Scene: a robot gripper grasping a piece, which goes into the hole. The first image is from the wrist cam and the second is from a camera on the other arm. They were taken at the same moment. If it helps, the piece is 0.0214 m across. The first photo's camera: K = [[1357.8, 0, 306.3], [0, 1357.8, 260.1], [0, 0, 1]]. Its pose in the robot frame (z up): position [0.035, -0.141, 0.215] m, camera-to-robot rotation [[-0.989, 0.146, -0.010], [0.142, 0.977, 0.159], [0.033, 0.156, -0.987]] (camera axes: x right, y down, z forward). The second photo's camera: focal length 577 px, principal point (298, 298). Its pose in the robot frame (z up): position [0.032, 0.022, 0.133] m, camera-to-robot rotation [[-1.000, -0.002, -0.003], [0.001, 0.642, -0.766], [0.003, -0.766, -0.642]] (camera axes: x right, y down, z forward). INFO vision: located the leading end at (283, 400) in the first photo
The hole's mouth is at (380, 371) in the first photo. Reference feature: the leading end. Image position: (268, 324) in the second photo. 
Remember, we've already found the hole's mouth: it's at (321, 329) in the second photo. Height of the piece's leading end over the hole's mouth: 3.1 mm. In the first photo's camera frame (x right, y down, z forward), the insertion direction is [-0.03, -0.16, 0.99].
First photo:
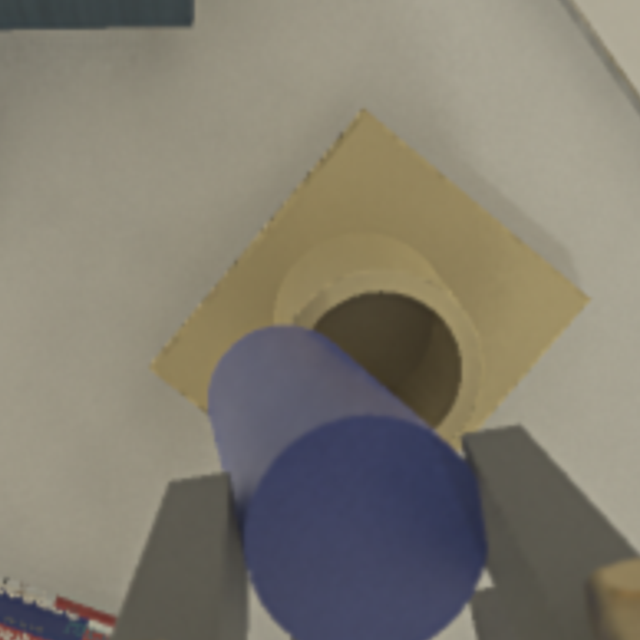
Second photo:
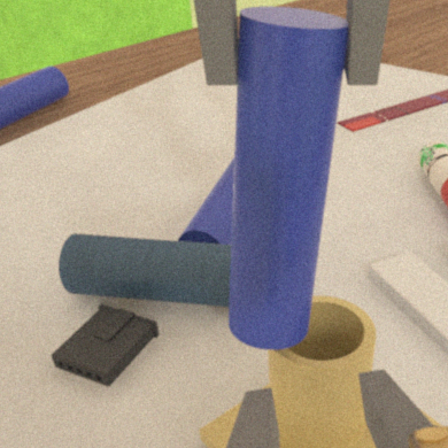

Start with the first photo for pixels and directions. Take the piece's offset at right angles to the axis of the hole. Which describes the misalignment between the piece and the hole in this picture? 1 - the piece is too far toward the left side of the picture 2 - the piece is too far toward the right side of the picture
1
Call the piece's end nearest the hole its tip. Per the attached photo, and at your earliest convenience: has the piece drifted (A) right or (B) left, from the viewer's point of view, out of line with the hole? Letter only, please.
B
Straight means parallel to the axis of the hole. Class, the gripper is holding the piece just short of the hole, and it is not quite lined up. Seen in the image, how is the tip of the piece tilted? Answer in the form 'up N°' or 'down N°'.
down 6°
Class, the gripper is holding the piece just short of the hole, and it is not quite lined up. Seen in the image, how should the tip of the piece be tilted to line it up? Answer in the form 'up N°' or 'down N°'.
up 6°
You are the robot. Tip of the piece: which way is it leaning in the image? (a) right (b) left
b
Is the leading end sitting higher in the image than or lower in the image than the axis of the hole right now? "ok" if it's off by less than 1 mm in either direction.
lower
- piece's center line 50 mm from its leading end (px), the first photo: (329, 475)
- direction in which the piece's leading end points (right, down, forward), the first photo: [-0.11, -0.06, 0.99]
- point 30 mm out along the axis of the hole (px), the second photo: (325, 237)
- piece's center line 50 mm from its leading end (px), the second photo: (284, 143)
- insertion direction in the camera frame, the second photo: [0.00, 0.77, 0.64]
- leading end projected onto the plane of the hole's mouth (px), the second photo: (269, 332)
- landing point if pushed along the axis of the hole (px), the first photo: (282, 394)
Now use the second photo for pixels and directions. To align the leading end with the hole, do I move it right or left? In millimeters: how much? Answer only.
right, 14.3 mm
